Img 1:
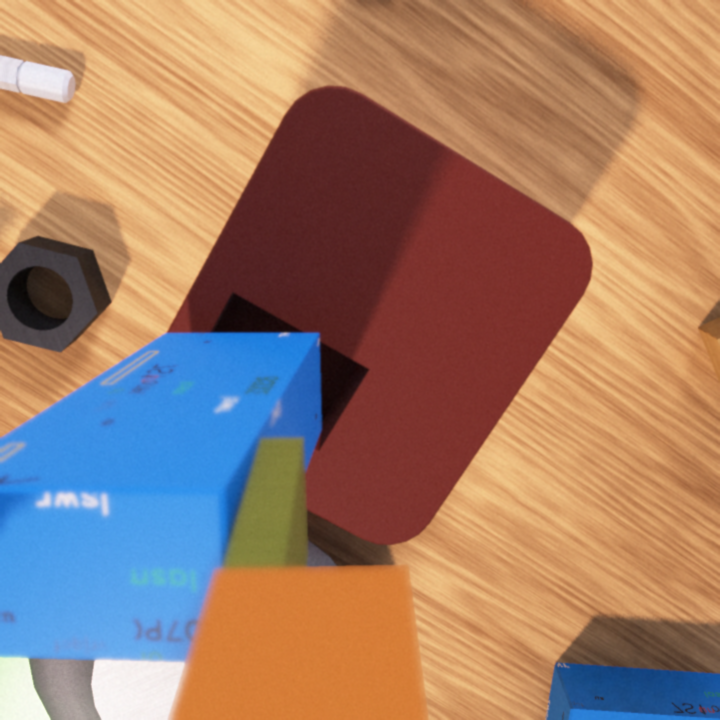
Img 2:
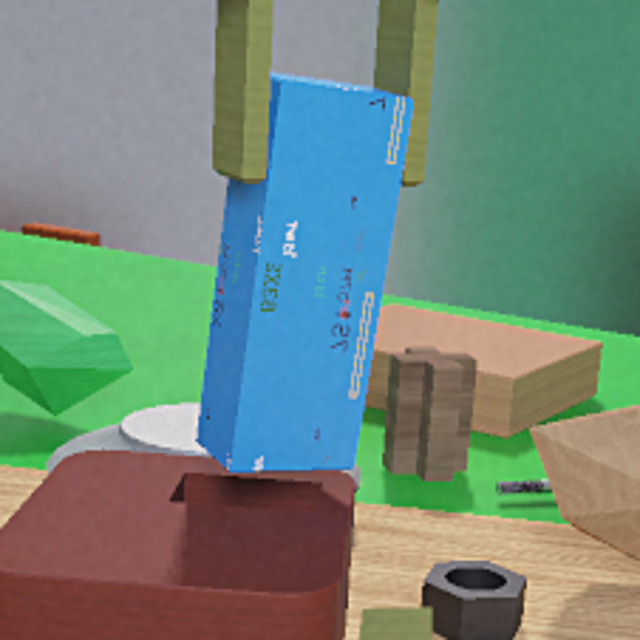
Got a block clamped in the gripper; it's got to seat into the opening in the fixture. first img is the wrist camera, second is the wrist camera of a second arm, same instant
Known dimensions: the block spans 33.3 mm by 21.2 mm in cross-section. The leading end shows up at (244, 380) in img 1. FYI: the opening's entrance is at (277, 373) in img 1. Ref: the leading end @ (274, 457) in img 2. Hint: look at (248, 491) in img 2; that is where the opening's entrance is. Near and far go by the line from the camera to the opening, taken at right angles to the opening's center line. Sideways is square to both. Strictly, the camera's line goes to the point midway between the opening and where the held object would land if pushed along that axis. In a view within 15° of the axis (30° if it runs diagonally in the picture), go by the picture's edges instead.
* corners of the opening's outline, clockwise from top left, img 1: (232, 291), (369, 369), (318, 451), (184, 378)
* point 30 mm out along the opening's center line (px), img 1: (262, 419)
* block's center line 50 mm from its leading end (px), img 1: (180, 457)
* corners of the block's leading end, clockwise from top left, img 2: (198, 444), (314, 442), (349, 469), (230, 472)
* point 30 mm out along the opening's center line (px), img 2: (253, 374)
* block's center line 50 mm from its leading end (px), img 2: (303, 257)
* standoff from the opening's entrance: 0.89 cm
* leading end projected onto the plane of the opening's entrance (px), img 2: (273, 491)
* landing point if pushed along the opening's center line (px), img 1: (249, 369)
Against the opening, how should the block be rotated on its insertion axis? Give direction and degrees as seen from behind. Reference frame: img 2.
Clockwise 31°
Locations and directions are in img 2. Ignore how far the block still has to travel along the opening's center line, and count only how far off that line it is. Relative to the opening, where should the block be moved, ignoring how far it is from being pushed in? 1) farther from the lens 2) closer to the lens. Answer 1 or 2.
2
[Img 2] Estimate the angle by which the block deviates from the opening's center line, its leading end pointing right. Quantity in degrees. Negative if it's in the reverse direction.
-5
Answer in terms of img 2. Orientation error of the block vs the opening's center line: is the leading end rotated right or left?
left
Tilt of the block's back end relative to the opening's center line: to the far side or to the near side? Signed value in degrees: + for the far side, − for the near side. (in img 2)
-1
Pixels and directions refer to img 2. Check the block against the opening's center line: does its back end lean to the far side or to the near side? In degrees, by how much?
near side, 1°
